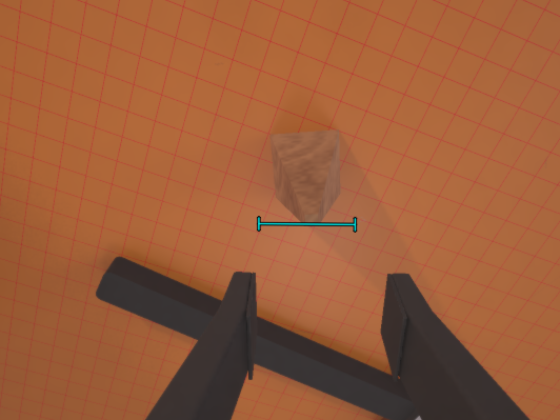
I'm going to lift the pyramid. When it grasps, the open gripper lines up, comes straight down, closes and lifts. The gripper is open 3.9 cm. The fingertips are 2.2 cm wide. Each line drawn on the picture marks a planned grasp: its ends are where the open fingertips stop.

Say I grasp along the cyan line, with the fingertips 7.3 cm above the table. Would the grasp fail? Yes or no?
Yes
